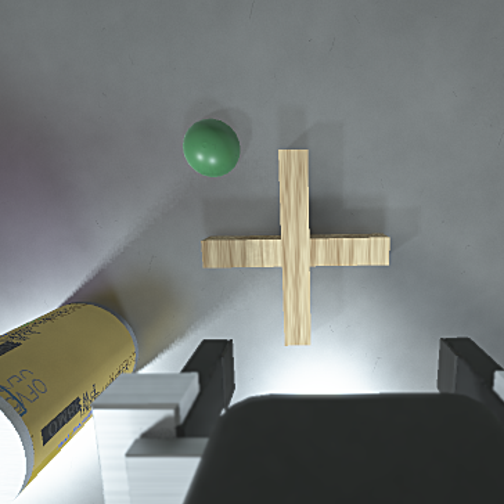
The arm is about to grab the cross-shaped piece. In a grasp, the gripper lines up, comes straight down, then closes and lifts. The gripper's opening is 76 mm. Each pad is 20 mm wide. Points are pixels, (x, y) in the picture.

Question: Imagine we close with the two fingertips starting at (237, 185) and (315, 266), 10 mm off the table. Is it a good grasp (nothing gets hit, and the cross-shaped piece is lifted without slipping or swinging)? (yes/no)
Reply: no
